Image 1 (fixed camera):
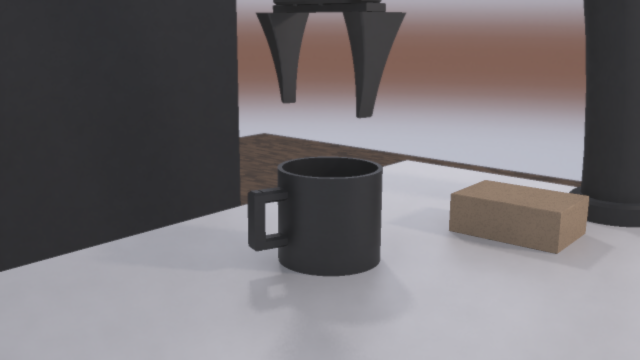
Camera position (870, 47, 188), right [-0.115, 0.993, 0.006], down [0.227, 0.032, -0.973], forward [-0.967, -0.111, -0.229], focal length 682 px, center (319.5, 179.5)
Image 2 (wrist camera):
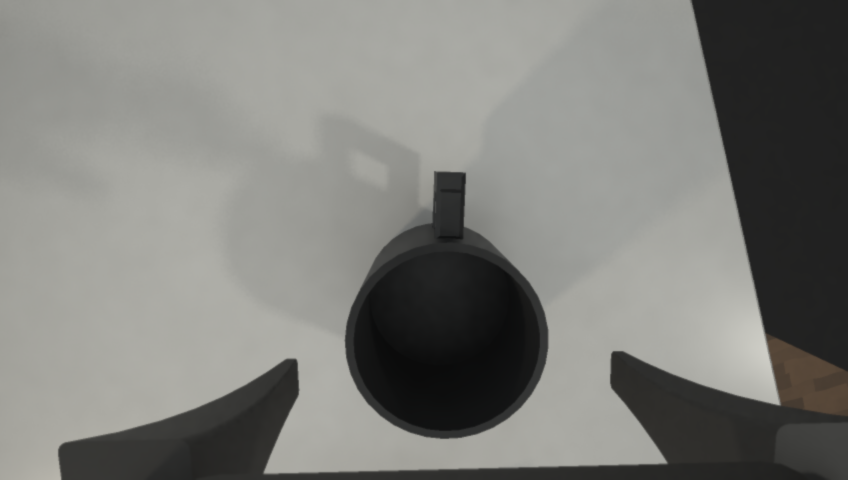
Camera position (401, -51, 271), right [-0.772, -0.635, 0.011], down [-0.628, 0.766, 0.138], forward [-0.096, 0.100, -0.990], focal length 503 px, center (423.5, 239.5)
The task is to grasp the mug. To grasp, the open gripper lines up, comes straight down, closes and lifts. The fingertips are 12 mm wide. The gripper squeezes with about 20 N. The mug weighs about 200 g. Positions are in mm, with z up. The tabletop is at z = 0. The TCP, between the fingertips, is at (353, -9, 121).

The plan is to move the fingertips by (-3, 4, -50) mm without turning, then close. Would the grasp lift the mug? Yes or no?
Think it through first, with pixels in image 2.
Open fingertips: (326, 337) and (563, 331)
Their height above the table: 70 mm
Way in: clear.
The fingers overlap it by 5 mm from their tips.
Width at the pads: 81 mm
Once gripped, the pads press on it head-on.
Weight: about 200 g
Center of mass: (442, 301), 3 mm horizontally from the middle of where it's gripped
The pads can hold that.
Answer: Yes

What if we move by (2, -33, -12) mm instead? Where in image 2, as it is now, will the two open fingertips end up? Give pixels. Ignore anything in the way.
(364, 283) and (660, 277)

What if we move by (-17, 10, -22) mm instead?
(333, 398) and (603, 391)

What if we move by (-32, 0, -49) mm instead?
(387, 374) and (622, 369)
